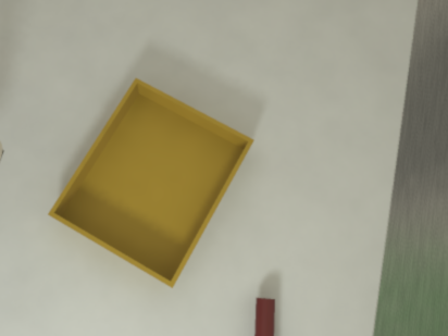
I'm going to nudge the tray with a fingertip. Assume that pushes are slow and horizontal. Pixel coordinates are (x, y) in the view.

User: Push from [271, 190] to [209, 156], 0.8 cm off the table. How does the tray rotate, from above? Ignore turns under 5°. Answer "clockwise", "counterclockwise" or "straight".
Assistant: counterclockwise
